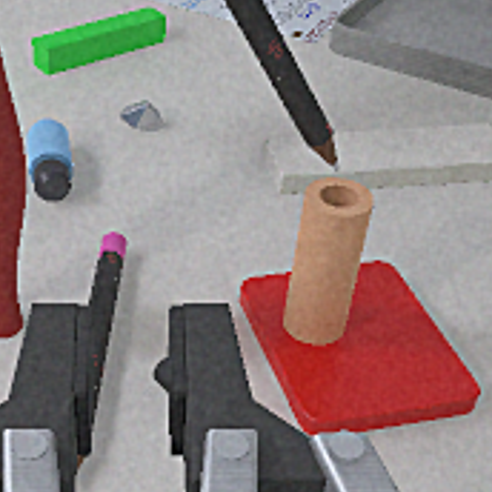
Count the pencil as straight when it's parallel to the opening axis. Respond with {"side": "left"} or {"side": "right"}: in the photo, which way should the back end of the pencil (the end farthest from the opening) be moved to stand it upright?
{"side": "right"}

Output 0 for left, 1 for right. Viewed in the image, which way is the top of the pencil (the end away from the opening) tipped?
0

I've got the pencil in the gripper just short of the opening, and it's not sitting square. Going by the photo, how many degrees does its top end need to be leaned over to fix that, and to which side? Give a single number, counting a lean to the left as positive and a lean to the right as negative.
-28.9°

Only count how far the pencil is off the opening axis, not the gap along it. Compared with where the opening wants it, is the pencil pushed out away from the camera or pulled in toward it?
Pushed out

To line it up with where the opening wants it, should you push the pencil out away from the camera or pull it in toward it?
Pull in

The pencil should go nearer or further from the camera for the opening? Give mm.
Nearer, 2.9 mm.

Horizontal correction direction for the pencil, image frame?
right

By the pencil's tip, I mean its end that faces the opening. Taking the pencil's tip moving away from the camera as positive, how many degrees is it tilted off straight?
16.6°

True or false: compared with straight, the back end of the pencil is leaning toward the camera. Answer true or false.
true
